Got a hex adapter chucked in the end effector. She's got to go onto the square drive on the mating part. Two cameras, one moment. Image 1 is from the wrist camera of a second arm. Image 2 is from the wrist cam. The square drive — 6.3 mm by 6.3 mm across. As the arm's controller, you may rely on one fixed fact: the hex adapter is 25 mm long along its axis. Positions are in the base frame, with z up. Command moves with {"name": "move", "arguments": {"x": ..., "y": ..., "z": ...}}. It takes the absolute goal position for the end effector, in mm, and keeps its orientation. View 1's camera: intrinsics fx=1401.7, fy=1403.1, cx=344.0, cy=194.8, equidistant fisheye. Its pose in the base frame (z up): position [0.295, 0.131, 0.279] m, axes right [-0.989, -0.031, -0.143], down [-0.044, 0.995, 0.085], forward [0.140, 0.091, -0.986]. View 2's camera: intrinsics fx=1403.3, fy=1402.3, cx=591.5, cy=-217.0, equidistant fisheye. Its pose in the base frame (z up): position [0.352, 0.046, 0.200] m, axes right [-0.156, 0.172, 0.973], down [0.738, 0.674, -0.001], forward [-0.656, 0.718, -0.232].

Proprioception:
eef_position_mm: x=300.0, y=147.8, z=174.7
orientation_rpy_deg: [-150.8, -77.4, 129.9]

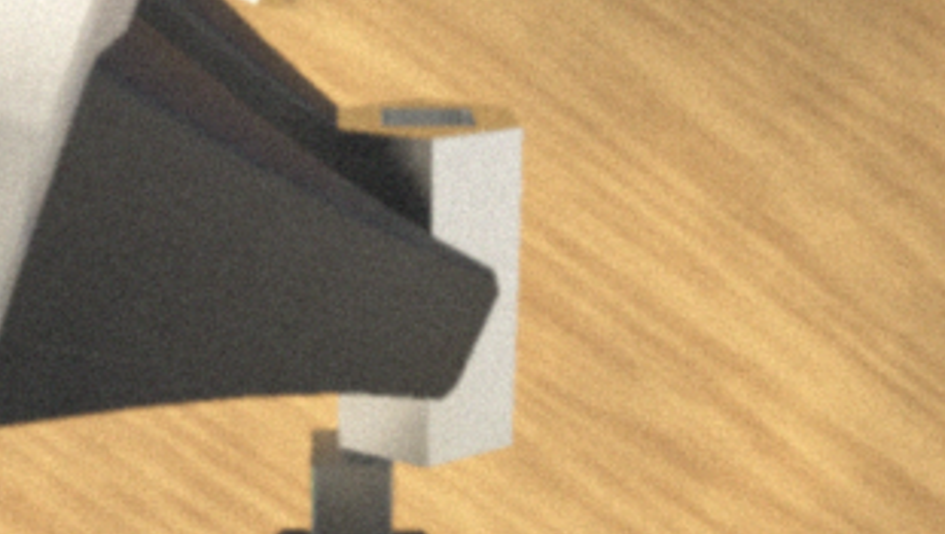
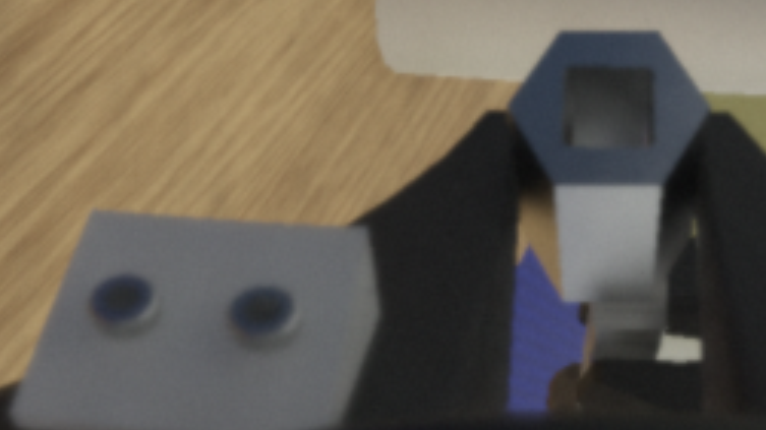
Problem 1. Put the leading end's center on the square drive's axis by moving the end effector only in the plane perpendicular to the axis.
{"name": "move", "arguments": {"x": 305.1, "y": 148.4, "z": 177.4}}
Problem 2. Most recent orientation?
[-150.8, -77.4, 129.9]
